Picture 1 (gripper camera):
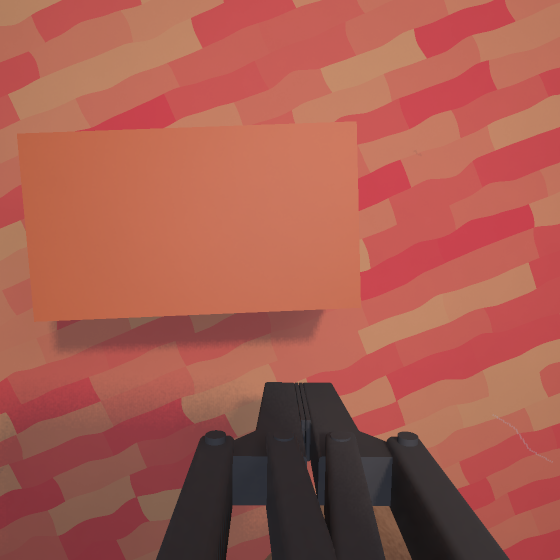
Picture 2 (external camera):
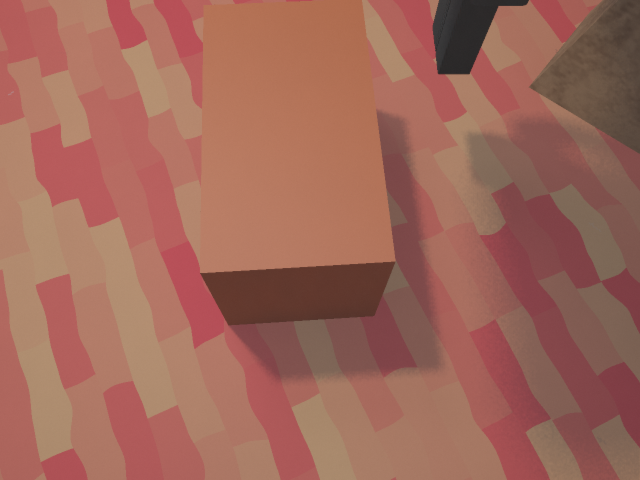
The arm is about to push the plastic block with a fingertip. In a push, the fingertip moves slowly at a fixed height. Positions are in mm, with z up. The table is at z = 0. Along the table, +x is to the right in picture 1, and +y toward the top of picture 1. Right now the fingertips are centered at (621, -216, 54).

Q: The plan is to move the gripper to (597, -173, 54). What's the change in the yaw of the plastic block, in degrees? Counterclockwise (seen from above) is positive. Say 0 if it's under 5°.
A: 0

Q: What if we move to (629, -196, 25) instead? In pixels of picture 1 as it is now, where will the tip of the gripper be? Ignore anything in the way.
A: (314, 320)

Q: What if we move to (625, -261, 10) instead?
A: (300, 466)
